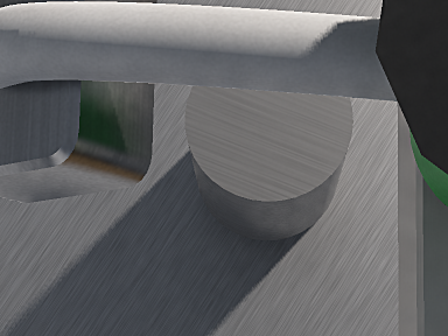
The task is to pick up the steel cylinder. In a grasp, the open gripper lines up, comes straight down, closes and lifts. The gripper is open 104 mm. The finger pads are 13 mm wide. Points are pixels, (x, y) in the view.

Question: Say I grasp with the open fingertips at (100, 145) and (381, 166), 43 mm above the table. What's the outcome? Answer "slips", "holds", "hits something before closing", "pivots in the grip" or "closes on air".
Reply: holds
